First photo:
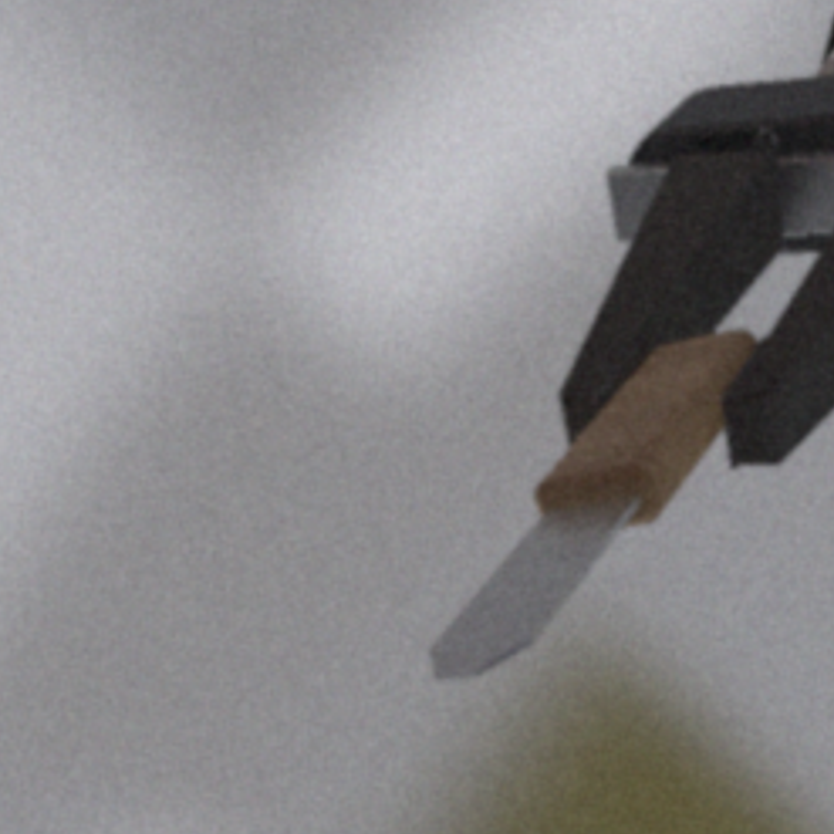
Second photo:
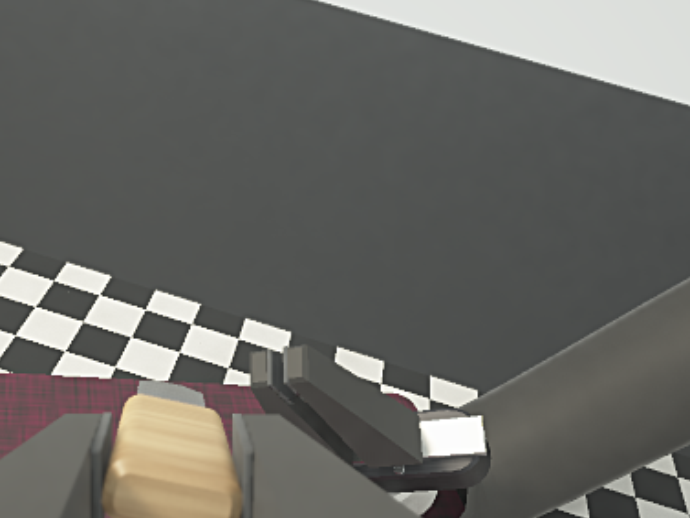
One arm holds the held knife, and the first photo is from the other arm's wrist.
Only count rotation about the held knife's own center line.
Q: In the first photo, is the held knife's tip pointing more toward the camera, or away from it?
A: Toward

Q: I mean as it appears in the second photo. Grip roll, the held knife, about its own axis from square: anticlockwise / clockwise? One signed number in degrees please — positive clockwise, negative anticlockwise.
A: 12
